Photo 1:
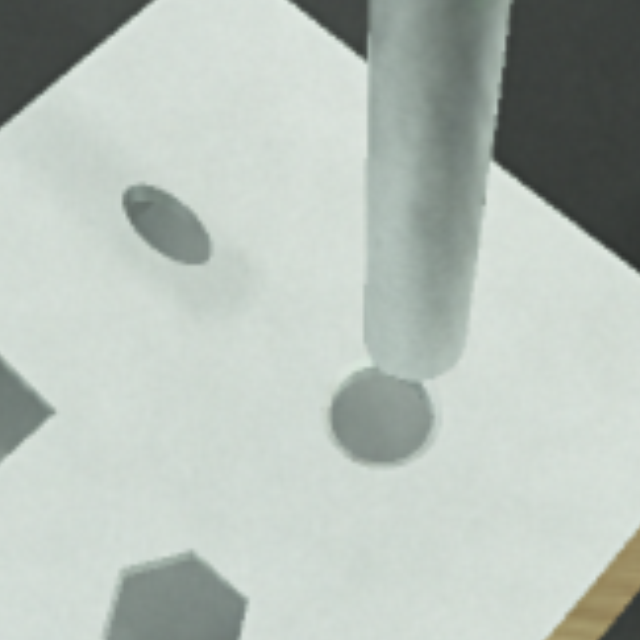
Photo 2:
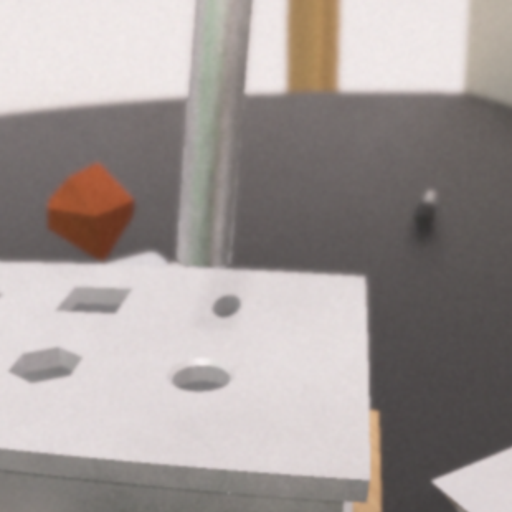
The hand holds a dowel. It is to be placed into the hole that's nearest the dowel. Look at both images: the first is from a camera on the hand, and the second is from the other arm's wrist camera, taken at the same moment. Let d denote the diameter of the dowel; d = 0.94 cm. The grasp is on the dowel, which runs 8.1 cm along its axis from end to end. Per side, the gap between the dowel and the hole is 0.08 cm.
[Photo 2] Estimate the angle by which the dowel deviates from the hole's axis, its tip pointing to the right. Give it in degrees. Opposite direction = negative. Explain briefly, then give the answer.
Tip at (203, 263)
30 mm back along its center line: (216, 88)
If it were straight, that would be at (200, 89)
The difference has a component of 17.2 px to the right
At about 6.19 px/mm, that's 17.2 / 6.19 = 2.8 mm
Its upper end leans asin(2.8 / 30) = 5° that way, so its tip points to the left
Final answer: -5
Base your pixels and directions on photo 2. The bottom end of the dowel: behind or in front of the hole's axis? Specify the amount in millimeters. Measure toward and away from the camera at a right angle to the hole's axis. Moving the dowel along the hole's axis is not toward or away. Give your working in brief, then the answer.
Photo 2: tip at (203, 263), hole at (200, 374)
Photo 1: tip at (414, 338), hole at (382, 411)
Let g be the gap along the axis, d the offset away from photo 2's camera, and s the offset to the right in photo 2
s ≈ 1.0 mm
In photo 2 it looks 19.2 mm out along the axis: 0.87 g + 0.49 d = 19.2
In photo 1 it looks 1.4 mm across the axis (right is positive): -0.95 d + 0.3 s = 1.4
Solving: g = 22.7 mm, d = -1.2 mm
Final answer: 1.2 mm in front
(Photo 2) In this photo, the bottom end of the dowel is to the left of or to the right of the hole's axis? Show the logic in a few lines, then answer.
Tip at (203, 263), hole at (200, 374)
Gap along the axis ≈ 22.6 mm
Pushed straight in, it lands at (206, 377)
Its miss has a component of 5.5 px to the right
Scale that way ≈ 5.36 px/mm
Offset = 5.5 / 5.36 = 1.0 mm
Final answer: Right
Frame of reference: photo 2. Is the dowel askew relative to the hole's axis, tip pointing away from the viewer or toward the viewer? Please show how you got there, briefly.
If it were straight, the dowel would be seen about 69° from end-on
It's seen about 76° from end-on
Its upper end leans 76 - 69 = 7° away from the viewer, so its tip points toward the viewer
Final answer: Toward
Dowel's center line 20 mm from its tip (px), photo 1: (423, 226)
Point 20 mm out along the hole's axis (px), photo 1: (396, 350)
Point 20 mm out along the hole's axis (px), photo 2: (197, 274)
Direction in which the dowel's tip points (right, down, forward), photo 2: [-0.08, 0.92, 0.38]
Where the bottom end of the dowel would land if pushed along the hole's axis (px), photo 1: (396, 408)
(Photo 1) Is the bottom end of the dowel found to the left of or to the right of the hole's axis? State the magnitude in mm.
1.4 mm right
